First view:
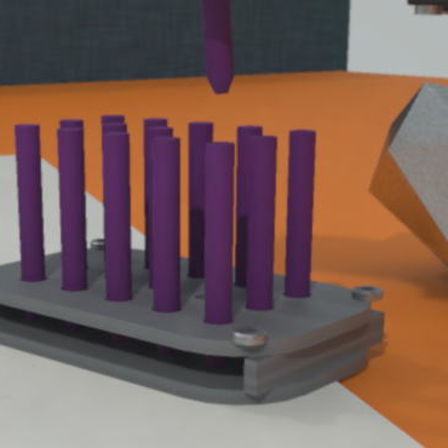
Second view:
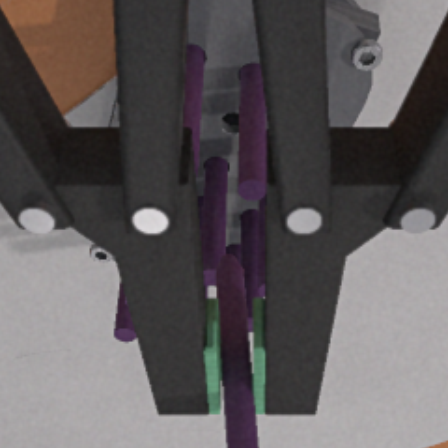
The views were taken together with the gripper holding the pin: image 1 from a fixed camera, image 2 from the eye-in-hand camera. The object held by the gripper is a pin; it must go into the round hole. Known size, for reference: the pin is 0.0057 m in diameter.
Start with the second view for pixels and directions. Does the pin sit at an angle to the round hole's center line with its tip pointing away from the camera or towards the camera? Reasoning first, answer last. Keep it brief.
Tip at (228, 258)
30 mm back along its center line: (238, 386)
If it were straight, that would be at (224, 382)
The difference has a component of 4.3 px away from the camera
At about 2.94 px/mm, that's 4.3 / 2.94 = 1.5 mm
Its back end leans asin(1.5 / 30) = 3° that way, so its tip points towards the camera
=> towards
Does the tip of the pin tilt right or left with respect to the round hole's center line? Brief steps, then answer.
Tip at (228, 258)
30 mm back along its center line: (238, 386)
If it were straight, that would be at (224, 382)
The difference has a component of 13.4 px right
At about 5.45 px/mm, that's 13.4 / 5.45 = 2.5 mm
Its back end leans asin(2.5 / 30) = 5° that way, so its tip points left
=> left
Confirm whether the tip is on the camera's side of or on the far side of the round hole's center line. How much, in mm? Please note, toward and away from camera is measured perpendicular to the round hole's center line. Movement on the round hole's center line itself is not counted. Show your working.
The second view: tip at (228, 258), round hole at (233, 123)
The first view: tip at (221, 93), round hole at (208, 296)
Let g be the gap along the axis, d the offset away from the second view's camera, and s the offset to the right in the second view
s ≈ -0.4 mm
In the second view it looks 26.1 mm out along the axis: 0.64 g + 0.77 d = 26.1
In the first view it looks 42.4 mm out along the axis: 0.97 g + 0.1 d - 0.23 s = 42.4
Solving: g = 43.9 mm, d = -2.6 mm
=> camera's side, 2.6 mm
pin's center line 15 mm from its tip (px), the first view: (216, 18)
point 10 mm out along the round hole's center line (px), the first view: (208, 251)
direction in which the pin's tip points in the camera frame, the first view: [0.09, 0.93, 0.36]
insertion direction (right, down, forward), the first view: [0.01, 0.95, 0.31]
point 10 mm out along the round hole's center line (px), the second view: (232, 152)
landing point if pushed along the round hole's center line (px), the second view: (232, 115)
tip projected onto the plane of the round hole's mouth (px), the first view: (219, 296)
